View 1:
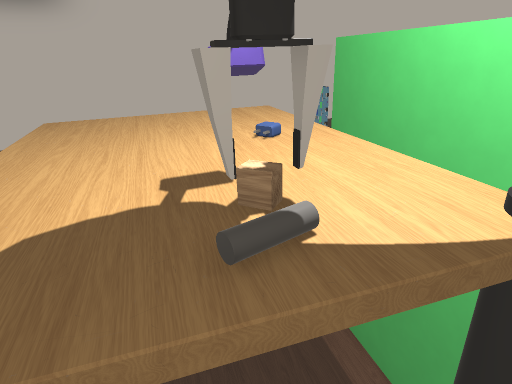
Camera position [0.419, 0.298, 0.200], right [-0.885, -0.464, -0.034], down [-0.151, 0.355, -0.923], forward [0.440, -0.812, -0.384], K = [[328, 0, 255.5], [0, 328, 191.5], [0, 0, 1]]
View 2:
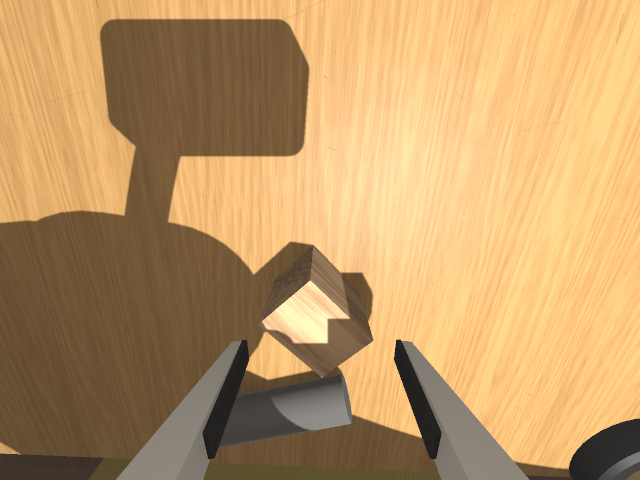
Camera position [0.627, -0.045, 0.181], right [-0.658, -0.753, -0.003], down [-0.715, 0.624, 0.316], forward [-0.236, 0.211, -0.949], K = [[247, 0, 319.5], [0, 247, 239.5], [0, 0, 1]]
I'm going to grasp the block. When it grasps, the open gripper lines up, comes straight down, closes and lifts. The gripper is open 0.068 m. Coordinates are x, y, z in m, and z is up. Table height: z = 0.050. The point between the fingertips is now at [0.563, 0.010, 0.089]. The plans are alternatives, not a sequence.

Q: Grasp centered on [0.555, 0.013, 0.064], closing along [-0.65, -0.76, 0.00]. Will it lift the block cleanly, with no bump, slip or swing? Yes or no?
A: No

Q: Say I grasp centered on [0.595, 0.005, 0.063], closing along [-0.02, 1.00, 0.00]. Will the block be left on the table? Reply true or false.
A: false

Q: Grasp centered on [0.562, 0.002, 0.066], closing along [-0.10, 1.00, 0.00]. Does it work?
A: Yes.
